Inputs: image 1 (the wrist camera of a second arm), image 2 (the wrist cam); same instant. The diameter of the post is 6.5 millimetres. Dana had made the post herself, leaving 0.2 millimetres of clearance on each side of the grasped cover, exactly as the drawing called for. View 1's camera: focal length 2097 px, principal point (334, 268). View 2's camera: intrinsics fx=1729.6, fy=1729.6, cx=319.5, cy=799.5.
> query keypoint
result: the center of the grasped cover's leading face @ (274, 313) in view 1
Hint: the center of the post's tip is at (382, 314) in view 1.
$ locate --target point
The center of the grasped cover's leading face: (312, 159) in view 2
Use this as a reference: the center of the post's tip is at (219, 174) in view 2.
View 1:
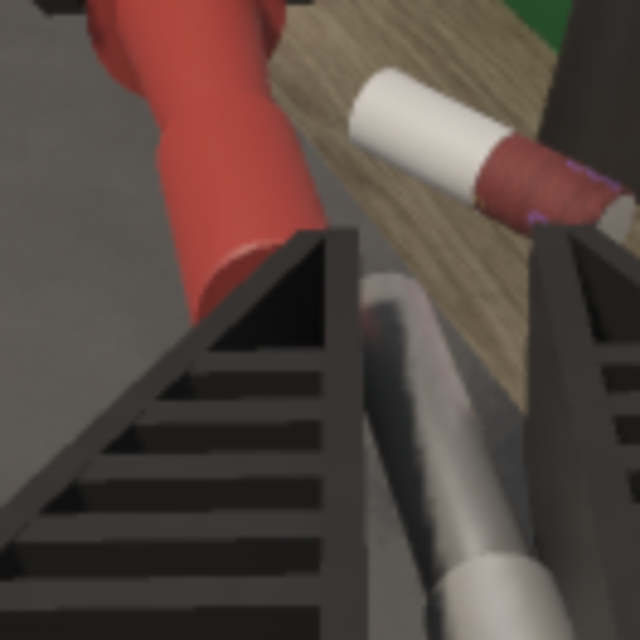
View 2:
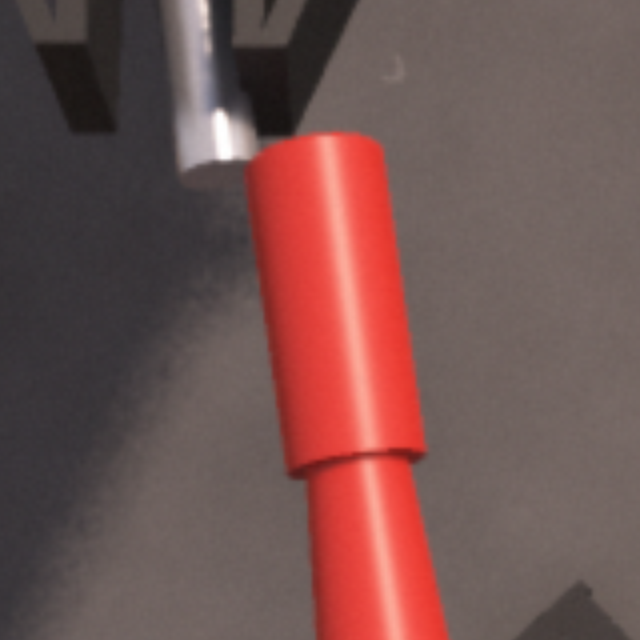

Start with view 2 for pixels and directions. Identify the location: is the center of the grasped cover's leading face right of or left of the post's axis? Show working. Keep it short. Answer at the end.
Leading end at (312, 159), post at (219, 174)
Gap along the axis ≈ 0.2 mm
Pushed straight on, it lands at (312, 157)
Its miss has a component of 94.2 px right
Scale that way ≈ 12.73 px/mm
Offset = 94.2 / 12.73 = 7.4 mm
Answer: Right
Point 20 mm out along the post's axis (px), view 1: (333, 179)
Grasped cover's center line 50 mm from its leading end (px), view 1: (191, 26)
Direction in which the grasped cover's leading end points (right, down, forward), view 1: [0.17, 0.48, -0.86]
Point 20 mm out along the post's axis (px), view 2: (255, 426)
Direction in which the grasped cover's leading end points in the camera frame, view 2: [-0.14, -0.99, -0.01]
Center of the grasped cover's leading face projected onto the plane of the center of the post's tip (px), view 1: (274, 315)
